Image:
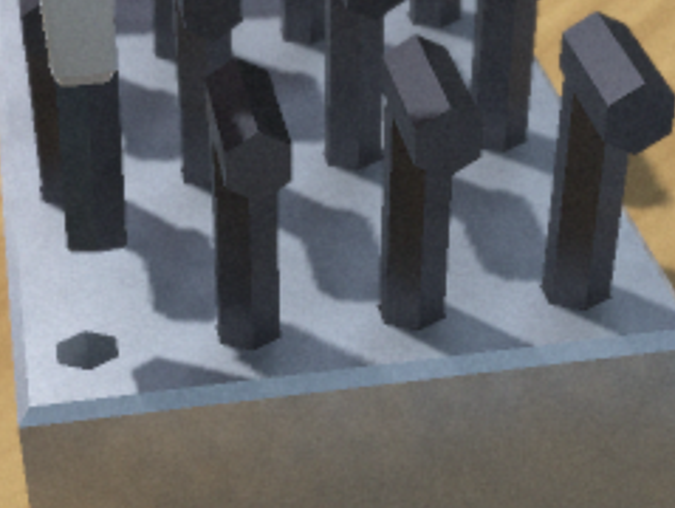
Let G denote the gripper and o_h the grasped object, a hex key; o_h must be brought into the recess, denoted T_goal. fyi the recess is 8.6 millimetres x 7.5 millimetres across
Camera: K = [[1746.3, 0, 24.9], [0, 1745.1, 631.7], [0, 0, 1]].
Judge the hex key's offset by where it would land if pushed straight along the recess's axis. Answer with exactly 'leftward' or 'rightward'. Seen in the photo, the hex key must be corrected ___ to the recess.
leftward
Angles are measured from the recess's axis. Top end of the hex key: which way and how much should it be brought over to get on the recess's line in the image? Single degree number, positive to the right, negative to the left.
-2°
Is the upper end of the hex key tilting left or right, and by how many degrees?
Right, 2 degrees
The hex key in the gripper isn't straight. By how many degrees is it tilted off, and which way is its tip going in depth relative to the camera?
21°, tip toward the camera
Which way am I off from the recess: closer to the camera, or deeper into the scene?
Deeper into the scene.
